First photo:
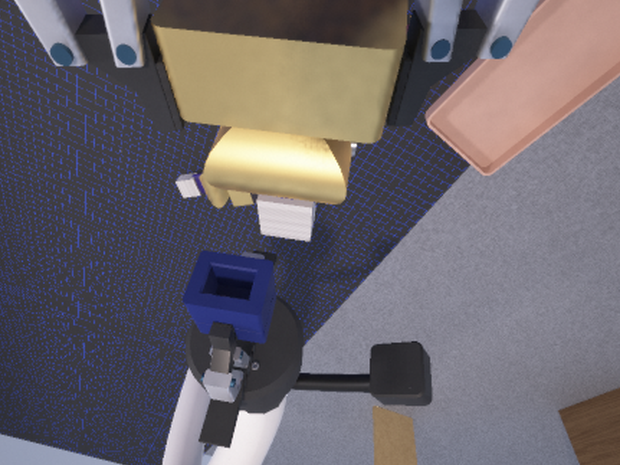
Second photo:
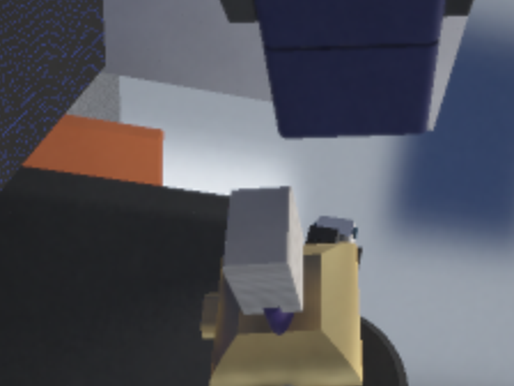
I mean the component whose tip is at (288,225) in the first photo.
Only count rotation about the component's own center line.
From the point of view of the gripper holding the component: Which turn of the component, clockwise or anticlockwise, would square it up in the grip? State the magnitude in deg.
12.5 degrees anticlockwise
